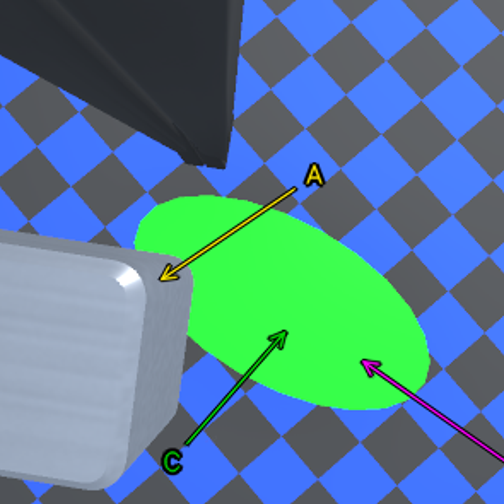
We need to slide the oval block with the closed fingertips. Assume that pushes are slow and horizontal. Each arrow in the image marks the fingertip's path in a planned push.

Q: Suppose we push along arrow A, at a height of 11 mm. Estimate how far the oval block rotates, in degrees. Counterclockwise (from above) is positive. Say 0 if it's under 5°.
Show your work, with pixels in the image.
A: The push goes from (294, 189) to (161, 279).
In the image, it goes mostly left.
The center of mass is at (284, 304).
The push's line passes above the center of mass.
Pushing left, above the center of mass, turns it counterclockwise.
Answer: 43
